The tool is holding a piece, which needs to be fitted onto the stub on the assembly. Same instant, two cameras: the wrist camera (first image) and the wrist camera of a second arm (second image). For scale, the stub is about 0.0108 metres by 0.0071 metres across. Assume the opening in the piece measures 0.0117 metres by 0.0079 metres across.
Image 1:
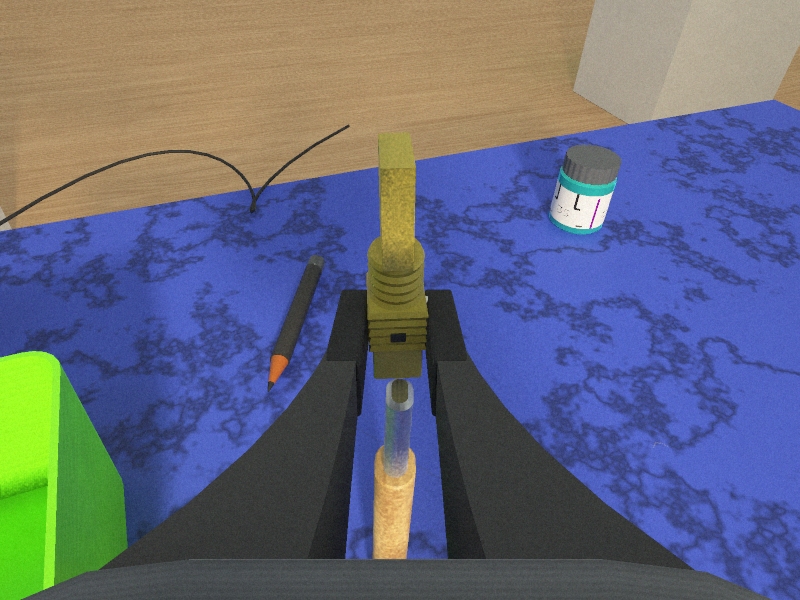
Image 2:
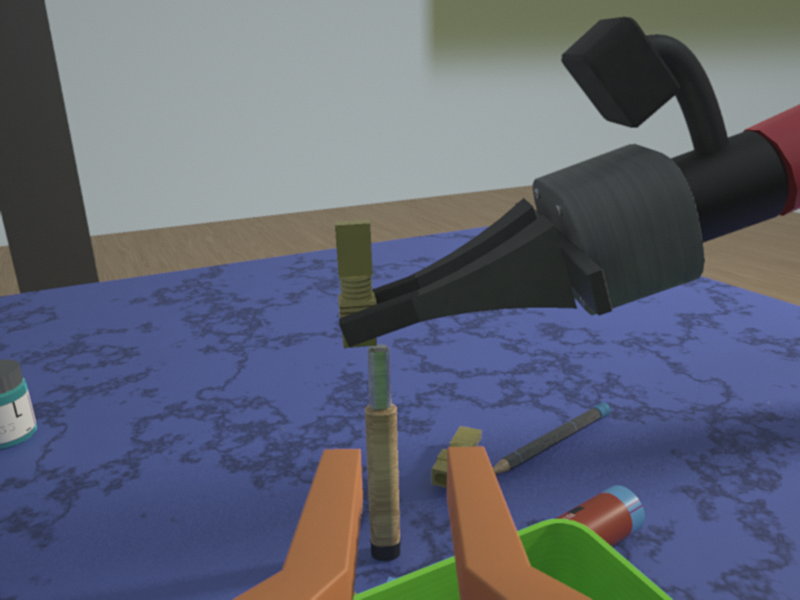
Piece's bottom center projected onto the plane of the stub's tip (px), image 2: [359, 348]
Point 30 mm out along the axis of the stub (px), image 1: [405, 303]
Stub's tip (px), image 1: [399, 390]
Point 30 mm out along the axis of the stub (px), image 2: [376, 287]

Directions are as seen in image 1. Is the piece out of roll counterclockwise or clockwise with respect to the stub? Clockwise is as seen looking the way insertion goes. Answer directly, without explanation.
Counterclockwise

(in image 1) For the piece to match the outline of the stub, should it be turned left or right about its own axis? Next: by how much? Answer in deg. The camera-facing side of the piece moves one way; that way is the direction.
Left, 4°

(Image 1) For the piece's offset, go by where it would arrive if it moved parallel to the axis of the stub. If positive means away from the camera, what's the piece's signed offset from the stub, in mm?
+8.9 mm

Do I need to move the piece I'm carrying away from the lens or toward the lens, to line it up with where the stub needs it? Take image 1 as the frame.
I need to move it toward the lens.

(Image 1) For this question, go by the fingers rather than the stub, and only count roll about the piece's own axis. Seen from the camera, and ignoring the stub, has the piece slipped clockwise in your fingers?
No

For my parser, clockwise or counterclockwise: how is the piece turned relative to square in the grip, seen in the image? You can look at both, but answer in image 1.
counterclockwise
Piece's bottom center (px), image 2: [359, 341]

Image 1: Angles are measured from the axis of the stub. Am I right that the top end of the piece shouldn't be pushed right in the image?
No
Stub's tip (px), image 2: [378, 346]
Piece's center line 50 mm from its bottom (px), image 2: [353, 240]
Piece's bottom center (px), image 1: [396, 356]
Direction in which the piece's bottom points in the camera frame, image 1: [0.00, 0.76, 0.65]
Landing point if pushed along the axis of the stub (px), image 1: [395, 364]
